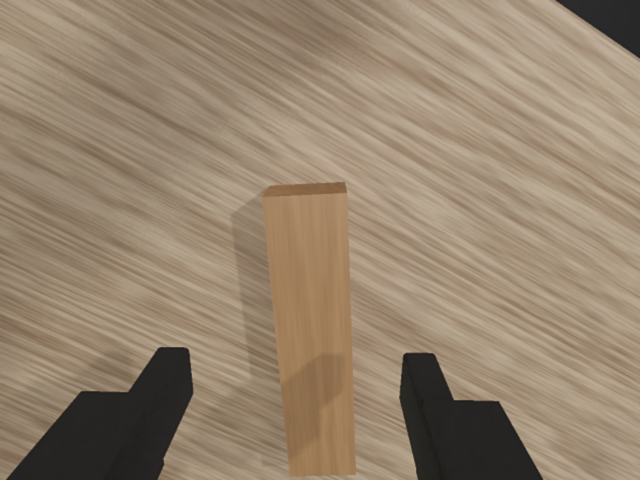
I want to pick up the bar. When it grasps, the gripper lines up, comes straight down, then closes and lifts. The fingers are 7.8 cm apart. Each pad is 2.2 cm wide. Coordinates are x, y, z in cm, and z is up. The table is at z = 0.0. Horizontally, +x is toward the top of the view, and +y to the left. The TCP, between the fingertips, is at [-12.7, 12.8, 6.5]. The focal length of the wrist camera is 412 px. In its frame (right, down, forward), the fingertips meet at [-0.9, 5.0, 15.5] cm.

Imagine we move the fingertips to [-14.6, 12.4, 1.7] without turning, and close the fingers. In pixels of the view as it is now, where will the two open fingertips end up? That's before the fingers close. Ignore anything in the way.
[235, 342] and [391, 345]

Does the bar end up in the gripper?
Yes.

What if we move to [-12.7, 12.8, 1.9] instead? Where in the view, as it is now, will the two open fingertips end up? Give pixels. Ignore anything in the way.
[222, 310] and [384, 313]

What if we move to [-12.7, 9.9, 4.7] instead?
[275, 343] and [463, 347]
